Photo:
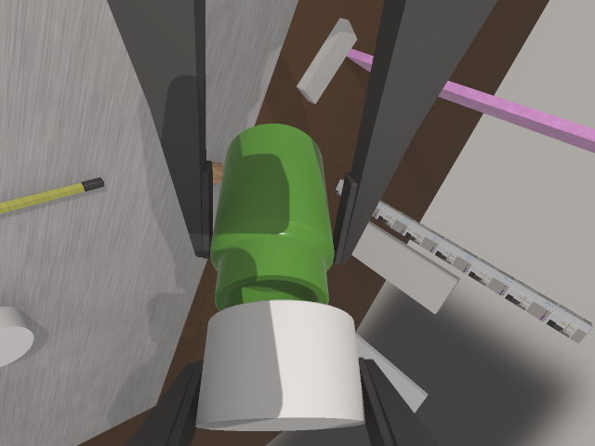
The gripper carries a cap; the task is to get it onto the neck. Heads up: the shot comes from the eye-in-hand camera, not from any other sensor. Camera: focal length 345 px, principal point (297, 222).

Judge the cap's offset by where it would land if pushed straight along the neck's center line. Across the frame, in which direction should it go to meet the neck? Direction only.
left

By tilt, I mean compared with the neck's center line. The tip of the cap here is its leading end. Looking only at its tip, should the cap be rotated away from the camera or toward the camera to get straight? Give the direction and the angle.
Away from the camera, 6.6°

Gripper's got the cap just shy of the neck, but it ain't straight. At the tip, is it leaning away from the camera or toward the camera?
Toward

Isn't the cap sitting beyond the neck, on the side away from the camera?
No

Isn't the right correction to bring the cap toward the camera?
No

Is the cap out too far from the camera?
No
